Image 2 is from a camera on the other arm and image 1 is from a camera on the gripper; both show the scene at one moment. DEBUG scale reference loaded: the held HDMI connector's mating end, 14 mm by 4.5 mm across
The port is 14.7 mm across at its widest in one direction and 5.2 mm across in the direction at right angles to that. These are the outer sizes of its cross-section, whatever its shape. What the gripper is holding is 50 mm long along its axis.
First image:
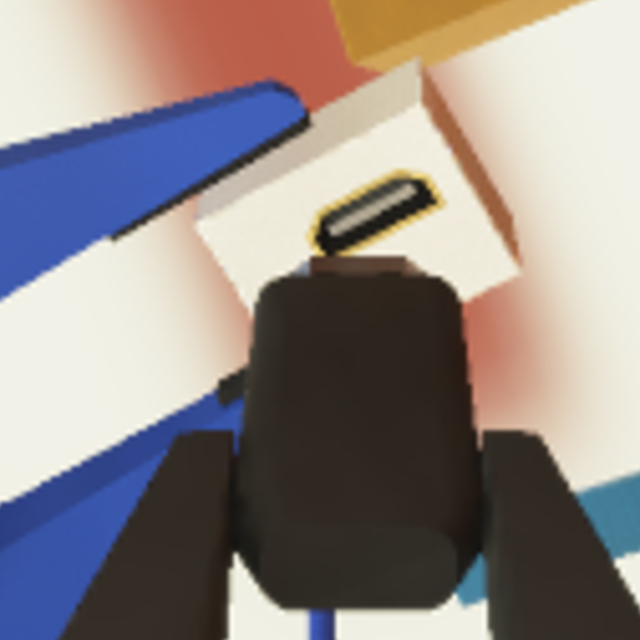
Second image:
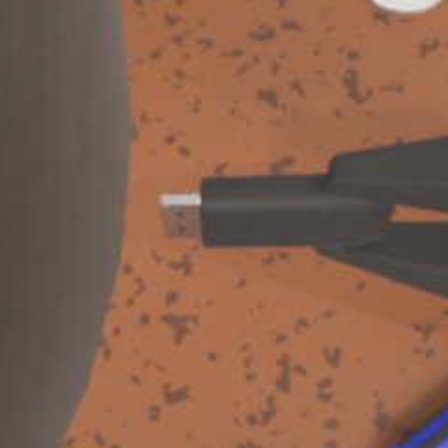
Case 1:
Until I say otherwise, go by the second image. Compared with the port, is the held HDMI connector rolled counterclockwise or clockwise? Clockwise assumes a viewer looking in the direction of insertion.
clockwise
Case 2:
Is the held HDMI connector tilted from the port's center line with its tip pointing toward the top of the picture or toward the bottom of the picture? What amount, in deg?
0°
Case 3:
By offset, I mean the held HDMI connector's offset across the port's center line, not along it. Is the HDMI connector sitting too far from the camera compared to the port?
Yes
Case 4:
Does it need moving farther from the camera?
No.
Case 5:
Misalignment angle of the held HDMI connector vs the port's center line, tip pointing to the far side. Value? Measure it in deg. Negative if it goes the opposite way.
0
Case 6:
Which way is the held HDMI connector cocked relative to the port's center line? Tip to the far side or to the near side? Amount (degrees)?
0°
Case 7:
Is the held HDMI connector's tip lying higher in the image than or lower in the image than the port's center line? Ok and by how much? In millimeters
higher, 4.6 mm
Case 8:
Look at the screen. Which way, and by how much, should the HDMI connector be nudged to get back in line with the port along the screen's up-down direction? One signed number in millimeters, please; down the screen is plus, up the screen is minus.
+4.6 mm
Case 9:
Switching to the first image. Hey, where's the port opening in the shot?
(371, 213)
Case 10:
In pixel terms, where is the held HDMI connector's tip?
(358, 276)
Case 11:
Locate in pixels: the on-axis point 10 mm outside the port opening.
(372, 251)
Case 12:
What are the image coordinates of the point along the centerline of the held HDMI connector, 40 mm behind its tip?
(358, 499)
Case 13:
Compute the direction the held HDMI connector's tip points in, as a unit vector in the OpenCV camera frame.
[0.00, -0.33, 0.95]
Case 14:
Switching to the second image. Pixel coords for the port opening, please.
(59, 235)
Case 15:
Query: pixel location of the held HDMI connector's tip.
(163, 214)
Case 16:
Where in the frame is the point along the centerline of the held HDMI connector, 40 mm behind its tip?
(341, 210)
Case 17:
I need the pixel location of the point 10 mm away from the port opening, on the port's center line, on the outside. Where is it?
(99, 235)
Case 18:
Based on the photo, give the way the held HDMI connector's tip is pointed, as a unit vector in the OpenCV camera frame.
[-0.97, 0.00, 0.23]
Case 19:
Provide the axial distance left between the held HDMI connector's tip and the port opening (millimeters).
25.6 mm
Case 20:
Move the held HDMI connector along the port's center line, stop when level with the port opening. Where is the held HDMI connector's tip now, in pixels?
(60, 217)
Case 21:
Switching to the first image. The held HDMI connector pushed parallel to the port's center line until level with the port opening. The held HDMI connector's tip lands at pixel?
(358, 176)
